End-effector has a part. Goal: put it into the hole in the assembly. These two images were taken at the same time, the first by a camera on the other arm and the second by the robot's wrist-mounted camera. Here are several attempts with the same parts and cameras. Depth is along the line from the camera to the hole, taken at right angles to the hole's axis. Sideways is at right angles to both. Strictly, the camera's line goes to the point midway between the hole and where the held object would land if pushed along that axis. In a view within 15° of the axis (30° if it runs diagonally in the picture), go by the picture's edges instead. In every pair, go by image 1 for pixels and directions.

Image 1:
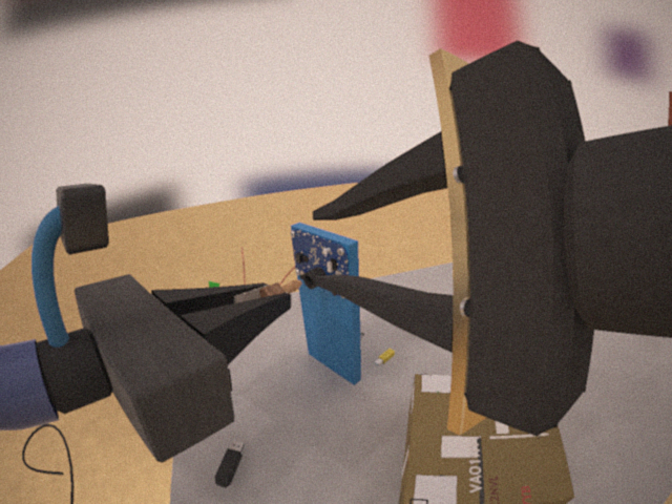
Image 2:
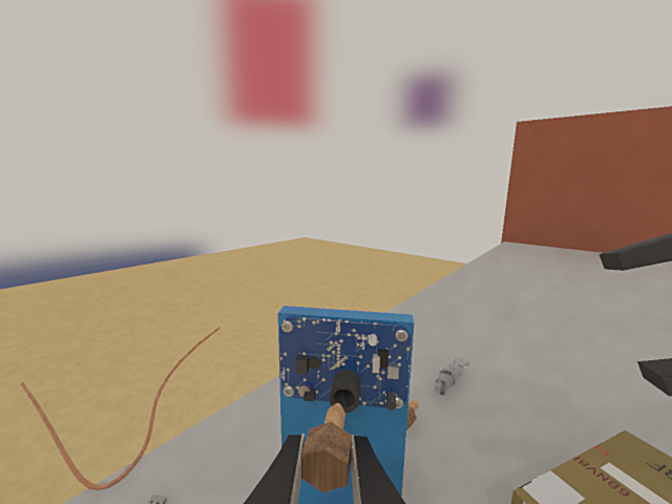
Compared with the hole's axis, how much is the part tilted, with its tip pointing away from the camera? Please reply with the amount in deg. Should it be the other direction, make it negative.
0
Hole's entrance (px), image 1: (308, 281)
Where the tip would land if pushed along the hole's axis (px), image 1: (306, 279)
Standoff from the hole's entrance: 7.8 mm

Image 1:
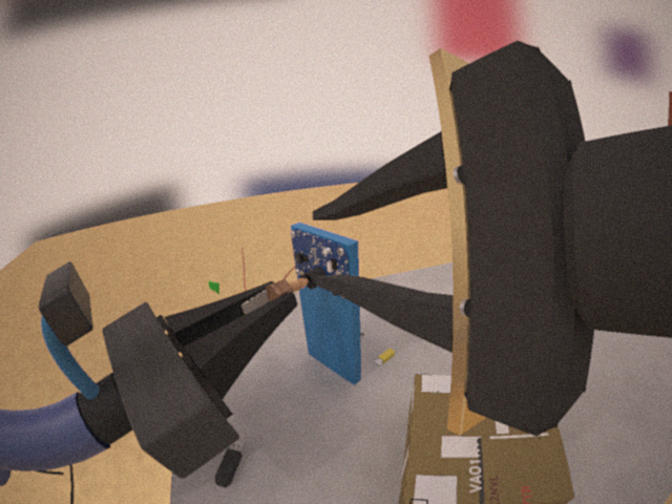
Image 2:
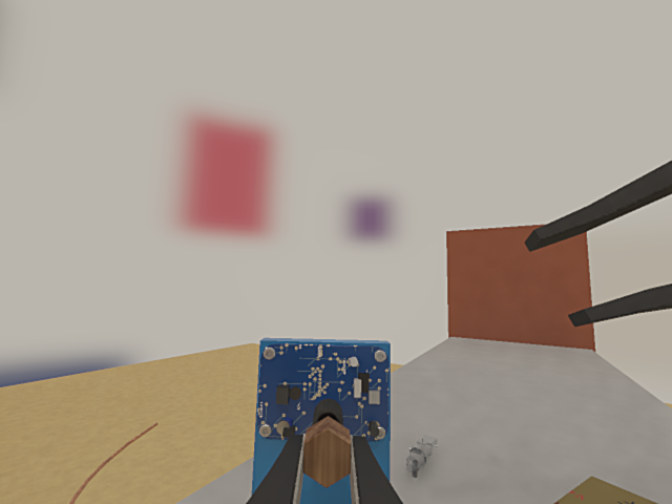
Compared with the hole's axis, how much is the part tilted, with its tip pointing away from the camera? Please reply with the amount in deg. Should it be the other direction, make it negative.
2
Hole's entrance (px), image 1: (308, 281)
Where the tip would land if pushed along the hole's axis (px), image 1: (308, 279)
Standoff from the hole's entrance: 2.1 mm

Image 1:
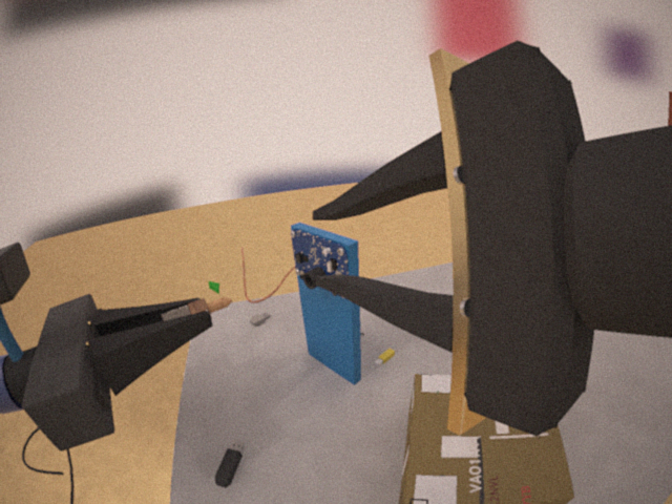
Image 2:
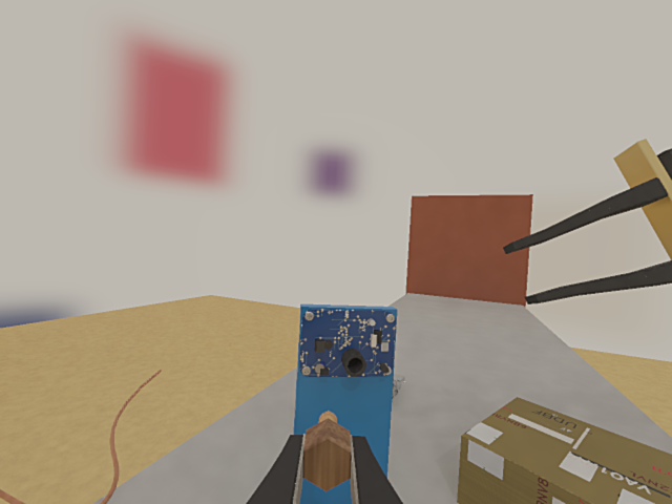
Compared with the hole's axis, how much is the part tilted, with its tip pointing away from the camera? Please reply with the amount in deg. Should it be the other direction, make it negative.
-6
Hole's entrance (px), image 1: (308, 281)
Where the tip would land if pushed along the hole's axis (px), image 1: (289, 271)
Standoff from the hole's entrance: 67.7 mm

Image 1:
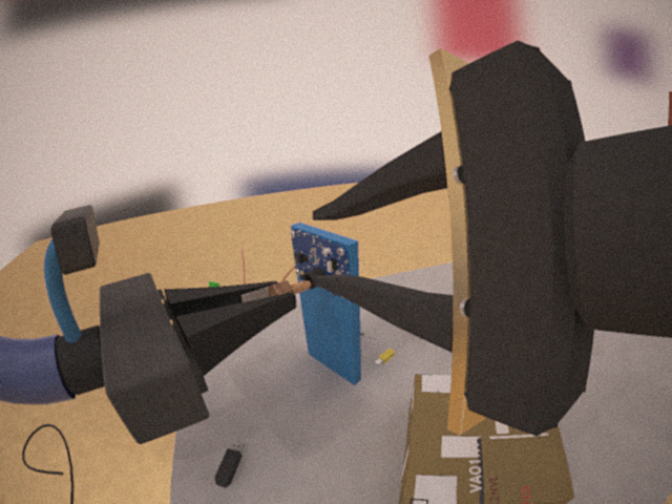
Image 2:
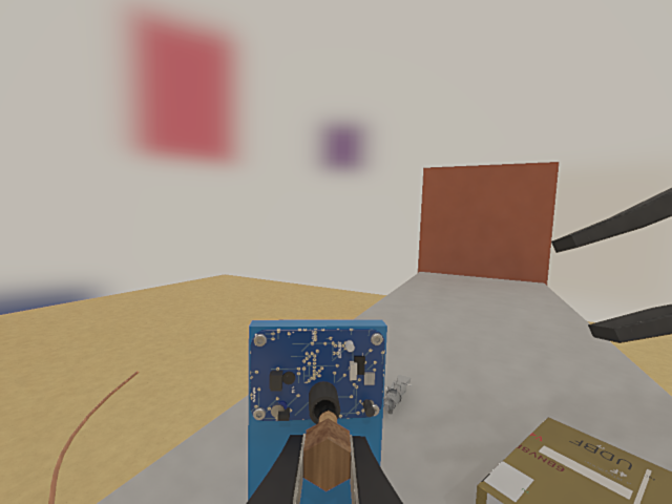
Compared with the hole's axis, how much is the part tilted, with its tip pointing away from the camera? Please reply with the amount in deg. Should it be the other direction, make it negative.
-1
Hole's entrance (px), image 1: (308, 281)
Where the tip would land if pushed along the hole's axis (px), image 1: (310, 283)
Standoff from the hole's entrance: 0.4 mm

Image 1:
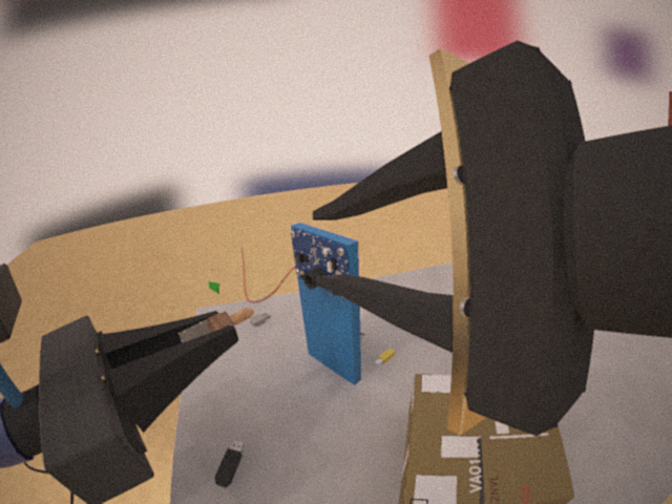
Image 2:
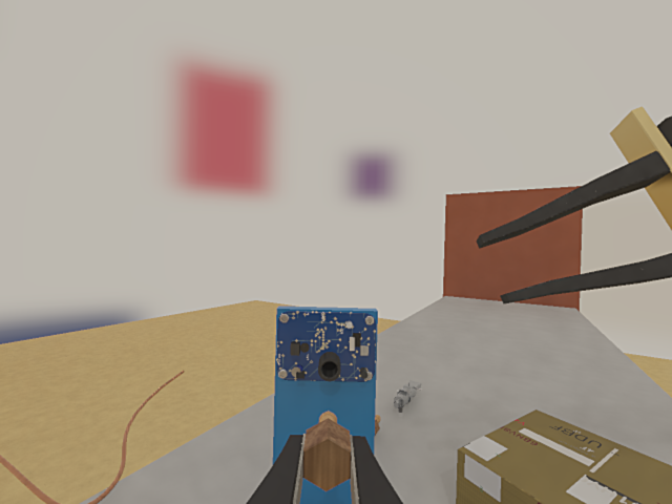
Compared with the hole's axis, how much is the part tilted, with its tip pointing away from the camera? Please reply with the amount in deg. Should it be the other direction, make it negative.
0
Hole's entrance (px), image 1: (308, 281)
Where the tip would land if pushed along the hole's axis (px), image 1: (308, 281)
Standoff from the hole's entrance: 62.2 mm
